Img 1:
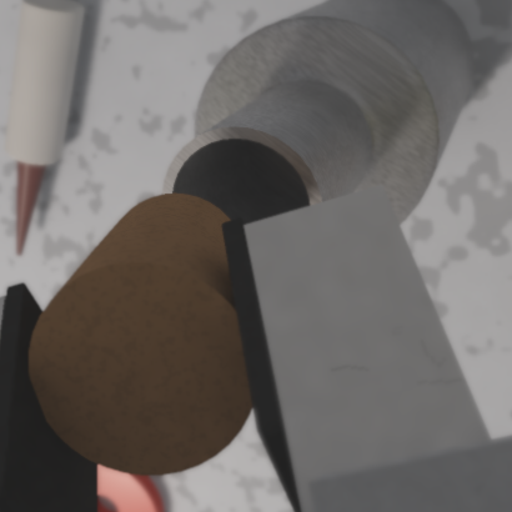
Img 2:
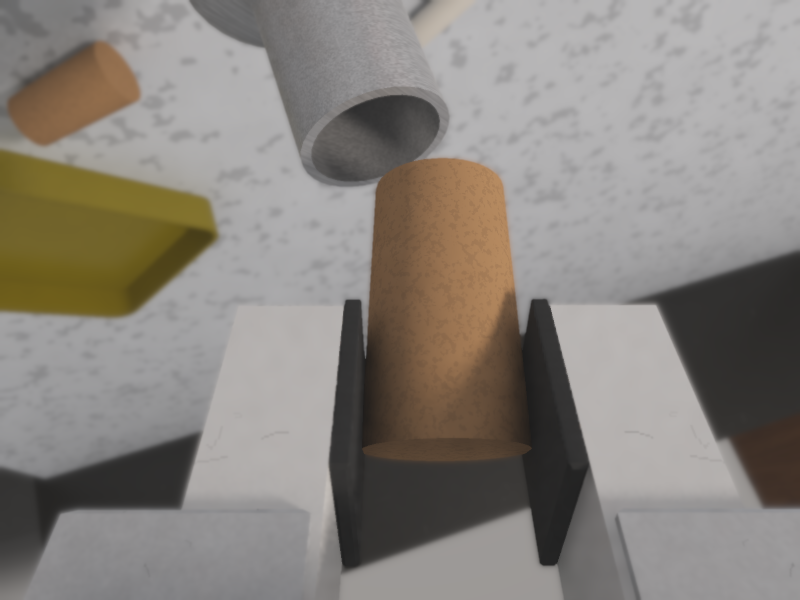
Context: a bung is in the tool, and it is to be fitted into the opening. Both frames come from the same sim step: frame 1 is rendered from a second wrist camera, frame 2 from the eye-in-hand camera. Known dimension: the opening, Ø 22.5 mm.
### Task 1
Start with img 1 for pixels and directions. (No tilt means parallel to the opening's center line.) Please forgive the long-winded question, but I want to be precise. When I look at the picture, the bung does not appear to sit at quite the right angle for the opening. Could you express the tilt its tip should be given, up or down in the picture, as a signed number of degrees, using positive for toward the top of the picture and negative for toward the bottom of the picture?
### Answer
+7°
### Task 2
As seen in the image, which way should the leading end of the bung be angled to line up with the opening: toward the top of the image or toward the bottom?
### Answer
top
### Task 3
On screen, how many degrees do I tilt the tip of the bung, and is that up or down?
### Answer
7°, up
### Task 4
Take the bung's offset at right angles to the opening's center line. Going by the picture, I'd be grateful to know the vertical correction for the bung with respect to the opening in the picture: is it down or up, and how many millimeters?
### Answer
Up, 4 mm
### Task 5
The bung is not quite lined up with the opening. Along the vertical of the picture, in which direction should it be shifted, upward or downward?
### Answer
Upward
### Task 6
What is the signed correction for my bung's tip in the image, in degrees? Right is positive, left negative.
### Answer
17°
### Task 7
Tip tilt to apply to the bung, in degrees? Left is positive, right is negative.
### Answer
-17°
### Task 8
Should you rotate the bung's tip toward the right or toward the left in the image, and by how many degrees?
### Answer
Toward the right, 17°
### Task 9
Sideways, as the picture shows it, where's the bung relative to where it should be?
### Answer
Too far left
